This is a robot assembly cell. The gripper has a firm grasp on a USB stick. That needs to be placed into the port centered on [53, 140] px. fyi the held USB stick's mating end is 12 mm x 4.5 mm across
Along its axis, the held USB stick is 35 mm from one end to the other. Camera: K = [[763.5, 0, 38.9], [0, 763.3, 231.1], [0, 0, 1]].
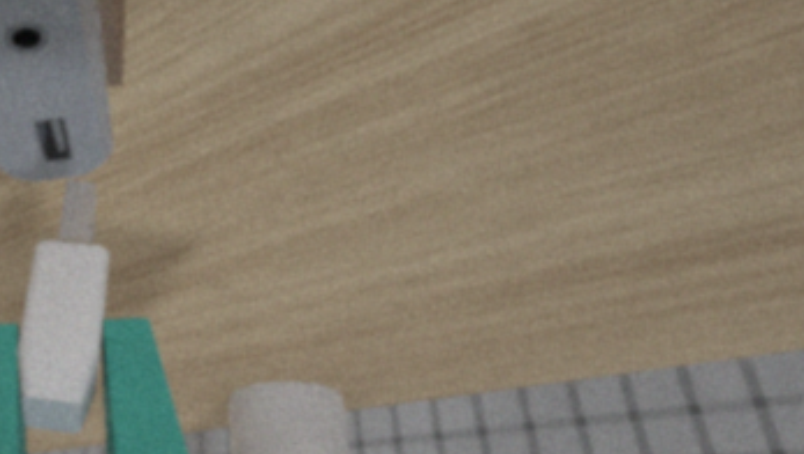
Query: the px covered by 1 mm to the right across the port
5.5

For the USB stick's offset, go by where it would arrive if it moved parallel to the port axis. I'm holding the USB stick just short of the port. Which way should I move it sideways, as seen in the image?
Left.

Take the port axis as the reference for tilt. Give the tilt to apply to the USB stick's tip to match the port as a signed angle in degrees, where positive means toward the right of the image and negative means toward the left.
-10°

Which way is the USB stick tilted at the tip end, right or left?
Right

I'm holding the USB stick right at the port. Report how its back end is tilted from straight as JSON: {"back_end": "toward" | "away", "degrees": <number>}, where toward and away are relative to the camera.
{"back_end": "toward", "degrees": 6}

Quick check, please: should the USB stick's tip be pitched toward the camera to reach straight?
Yes

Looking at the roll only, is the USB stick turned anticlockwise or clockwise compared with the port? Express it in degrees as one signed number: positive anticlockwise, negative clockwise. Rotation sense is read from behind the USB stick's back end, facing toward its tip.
-7

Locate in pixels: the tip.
(81, 204)

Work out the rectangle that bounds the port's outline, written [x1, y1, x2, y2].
[34, 118, 72, 161]

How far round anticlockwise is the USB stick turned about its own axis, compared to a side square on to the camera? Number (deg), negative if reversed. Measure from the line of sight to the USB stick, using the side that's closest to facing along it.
4

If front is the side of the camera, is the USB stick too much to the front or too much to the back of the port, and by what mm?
Too much to the front, 10 mm.

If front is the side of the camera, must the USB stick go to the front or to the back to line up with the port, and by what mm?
To the back, 10 mm.

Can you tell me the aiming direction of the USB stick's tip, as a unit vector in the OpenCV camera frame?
[0.14, -0.82, 0.56]

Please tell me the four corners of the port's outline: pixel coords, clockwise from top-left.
(34, 121), (62, 118), (72, 157), (46, 161)

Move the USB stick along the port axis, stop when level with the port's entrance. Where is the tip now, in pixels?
(74, 105)

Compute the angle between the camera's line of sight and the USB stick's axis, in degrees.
54

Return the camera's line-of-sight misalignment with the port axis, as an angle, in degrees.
55
